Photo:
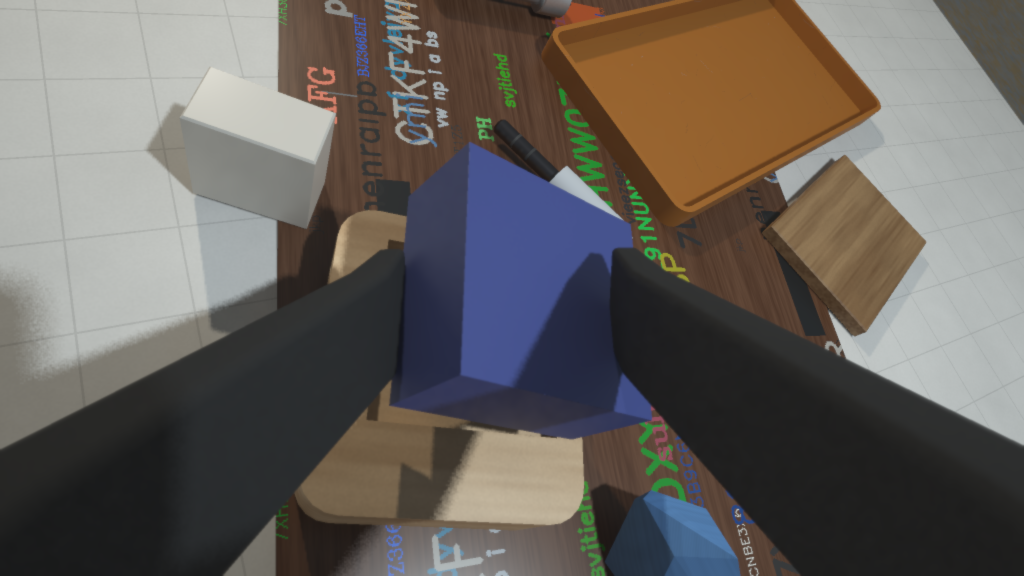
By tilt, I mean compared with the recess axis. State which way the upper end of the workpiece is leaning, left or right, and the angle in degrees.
Right, 18 degrees
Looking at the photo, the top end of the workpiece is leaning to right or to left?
right
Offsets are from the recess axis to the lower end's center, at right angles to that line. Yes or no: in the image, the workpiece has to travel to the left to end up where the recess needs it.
No
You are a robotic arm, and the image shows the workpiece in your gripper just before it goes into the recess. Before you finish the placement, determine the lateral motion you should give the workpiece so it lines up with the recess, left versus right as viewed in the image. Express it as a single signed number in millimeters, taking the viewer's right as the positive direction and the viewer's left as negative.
+2 mm
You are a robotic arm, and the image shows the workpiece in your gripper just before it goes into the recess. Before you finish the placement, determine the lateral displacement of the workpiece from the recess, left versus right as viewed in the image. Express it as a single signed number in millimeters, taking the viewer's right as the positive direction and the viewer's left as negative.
-2 mm
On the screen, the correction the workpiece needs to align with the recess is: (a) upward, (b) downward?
(a) upward
